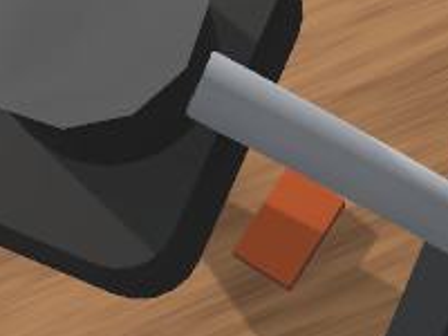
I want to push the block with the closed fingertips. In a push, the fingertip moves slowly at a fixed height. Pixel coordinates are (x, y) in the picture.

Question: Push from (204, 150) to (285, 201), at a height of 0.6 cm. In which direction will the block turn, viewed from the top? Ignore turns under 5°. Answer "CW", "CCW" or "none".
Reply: CW
